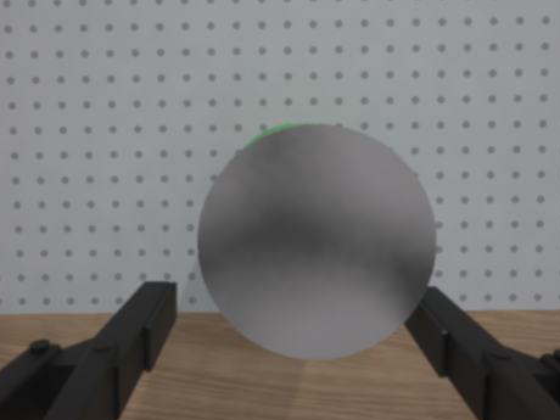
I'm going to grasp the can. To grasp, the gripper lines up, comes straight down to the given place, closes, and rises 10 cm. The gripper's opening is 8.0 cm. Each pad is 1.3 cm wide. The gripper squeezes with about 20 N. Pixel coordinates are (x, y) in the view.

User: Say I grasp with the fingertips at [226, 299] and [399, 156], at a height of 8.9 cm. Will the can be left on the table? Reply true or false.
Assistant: false
